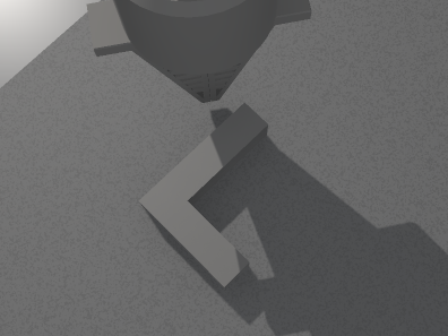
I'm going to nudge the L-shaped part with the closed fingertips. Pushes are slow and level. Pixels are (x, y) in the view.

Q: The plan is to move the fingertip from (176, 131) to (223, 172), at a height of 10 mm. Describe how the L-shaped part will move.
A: It slides, and turns clockwise by about 25° (seen from above).
